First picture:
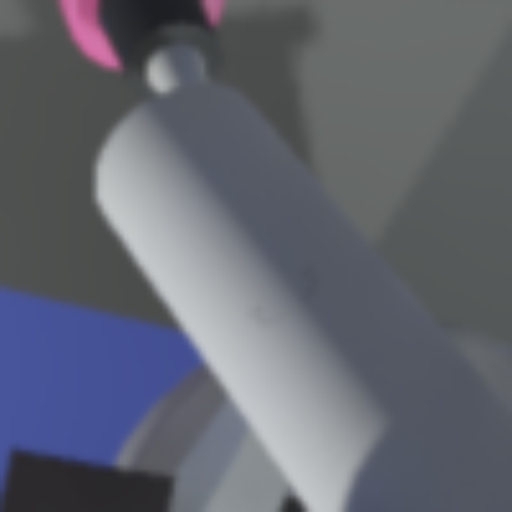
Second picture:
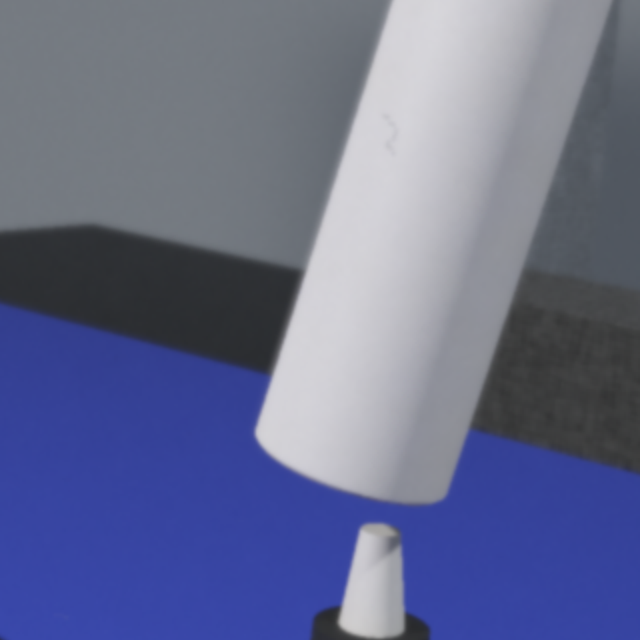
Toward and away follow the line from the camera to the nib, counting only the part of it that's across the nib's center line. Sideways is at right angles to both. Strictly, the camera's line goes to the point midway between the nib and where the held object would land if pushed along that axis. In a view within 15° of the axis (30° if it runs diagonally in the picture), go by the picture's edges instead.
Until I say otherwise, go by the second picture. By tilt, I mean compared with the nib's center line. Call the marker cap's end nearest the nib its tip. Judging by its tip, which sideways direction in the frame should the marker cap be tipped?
Right
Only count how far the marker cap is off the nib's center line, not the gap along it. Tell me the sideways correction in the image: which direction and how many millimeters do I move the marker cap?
Right, 2.6 mm
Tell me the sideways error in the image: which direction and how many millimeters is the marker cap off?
Left, 2.6 mm
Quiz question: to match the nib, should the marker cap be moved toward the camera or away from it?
Away from it
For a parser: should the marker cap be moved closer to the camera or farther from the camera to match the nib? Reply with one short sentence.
It should be moved farther from the camera.
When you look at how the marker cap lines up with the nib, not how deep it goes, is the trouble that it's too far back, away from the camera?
No
